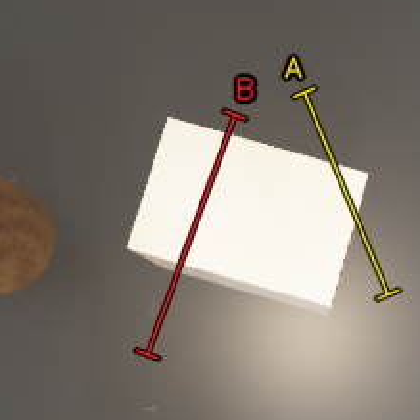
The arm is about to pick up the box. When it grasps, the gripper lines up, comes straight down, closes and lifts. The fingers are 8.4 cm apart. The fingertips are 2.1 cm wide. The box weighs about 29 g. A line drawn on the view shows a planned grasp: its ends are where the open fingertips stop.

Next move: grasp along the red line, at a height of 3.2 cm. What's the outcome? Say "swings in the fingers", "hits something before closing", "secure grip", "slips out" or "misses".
secure grip
